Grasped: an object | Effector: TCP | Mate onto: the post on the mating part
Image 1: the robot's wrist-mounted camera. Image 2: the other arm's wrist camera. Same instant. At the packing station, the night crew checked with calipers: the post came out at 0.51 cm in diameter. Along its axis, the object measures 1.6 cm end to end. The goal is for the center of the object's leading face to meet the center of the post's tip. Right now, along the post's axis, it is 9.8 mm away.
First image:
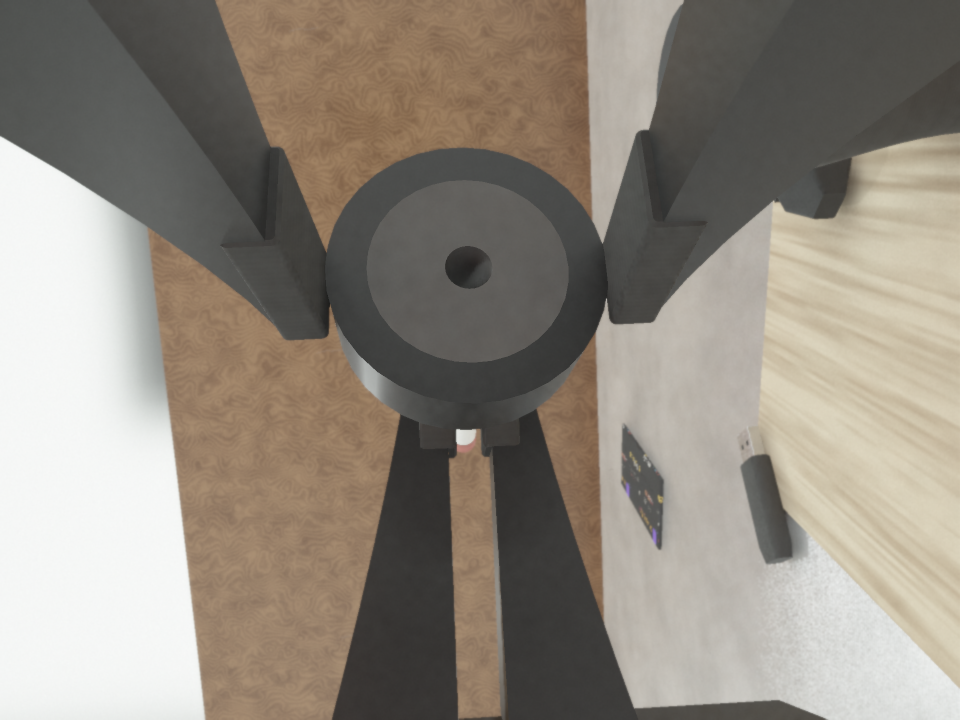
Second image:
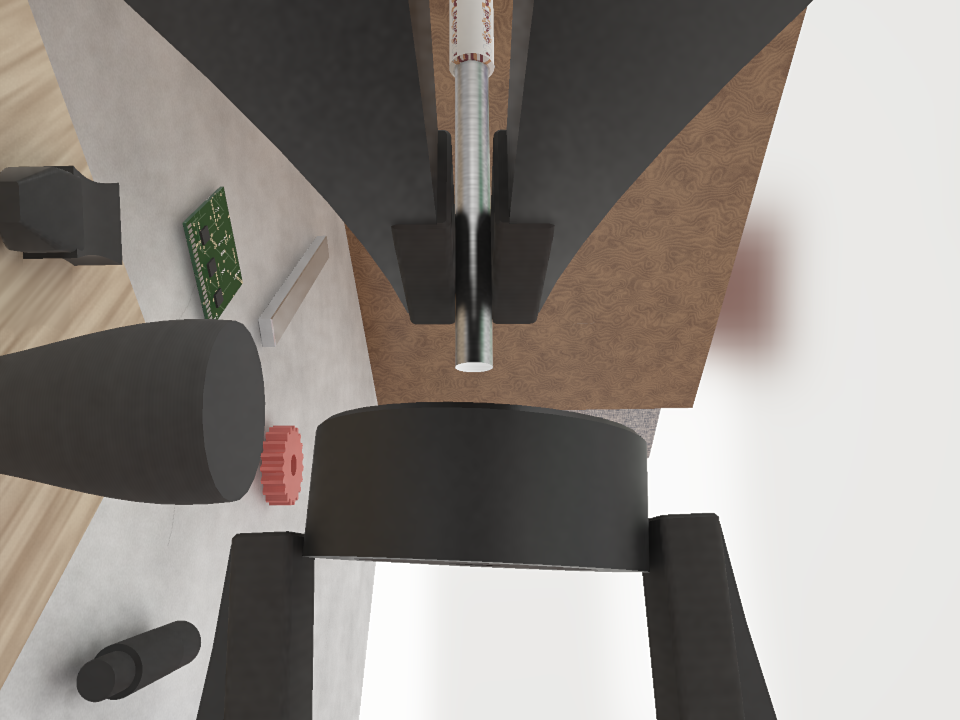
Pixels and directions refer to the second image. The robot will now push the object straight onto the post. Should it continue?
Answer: Not yet. Swing the object's rear end 3° to the right, pivoting on its leading end. Shift the object 0.9 mm to the left and 0.9 mm further from the camera. Then slide it straight on.
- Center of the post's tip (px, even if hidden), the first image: [466, 327]
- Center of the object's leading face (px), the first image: [462, 309]
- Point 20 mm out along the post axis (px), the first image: [467, 277]
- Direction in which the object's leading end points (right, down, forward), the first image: [-0.08, 0.34, 0.94]
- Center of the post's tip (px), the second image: [474, 367]
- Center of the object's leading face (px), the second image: [481, 437]
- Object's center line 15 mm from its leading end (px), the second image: [476, 556]
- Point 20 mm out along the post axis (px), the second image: [475, 517]
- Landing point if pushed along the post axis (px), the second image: [480, 365]
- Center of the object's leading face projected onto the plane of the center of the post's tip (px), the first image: [461, 332]
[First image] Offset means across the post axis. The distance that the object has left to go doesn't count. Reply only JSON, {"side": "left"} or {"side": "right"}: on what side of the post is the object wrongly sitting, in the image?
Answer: {"side": "left"}
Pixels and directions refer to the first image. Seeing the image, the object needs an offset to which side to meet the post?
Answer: The right
